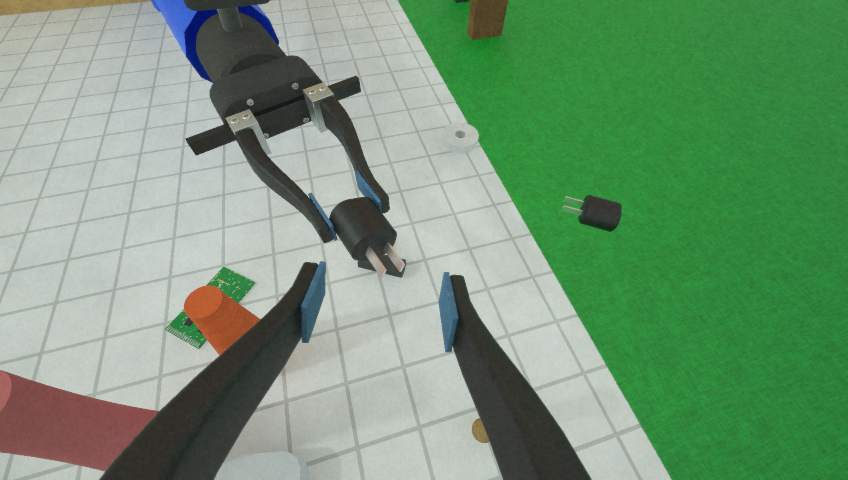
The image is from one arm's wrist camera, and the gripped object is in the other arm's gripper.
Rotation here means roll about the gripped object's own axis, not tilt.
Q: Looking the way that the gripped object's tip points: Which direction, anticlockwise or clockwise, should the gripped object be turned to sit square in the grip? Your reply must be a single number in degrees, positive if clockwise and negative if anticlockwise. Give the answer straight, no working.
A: 24
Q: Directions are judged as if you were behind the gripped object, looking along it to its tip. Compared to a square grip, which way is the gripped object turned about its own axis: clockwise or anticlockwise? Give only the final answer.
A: Anticlockwise
